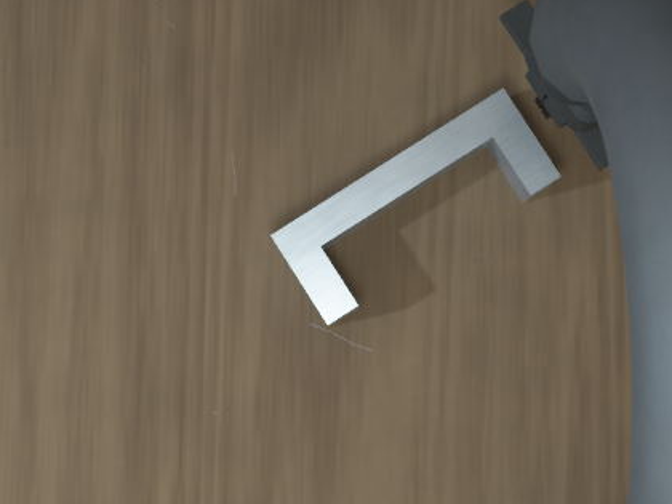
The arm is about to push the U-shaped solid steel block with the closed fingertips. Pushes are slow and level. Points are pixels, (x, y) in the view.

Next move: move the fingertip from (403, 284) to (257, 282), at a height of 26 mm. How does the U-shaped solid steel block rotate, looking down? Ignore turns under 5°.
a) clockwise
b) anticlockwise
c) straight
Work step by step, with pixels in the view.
In the view, it goes mostly left.
The center of mass is at (405, 195).
The push's line passes below the center of mass.
Pushing left, below the center of mass, turns it clockwise.
Answer: a
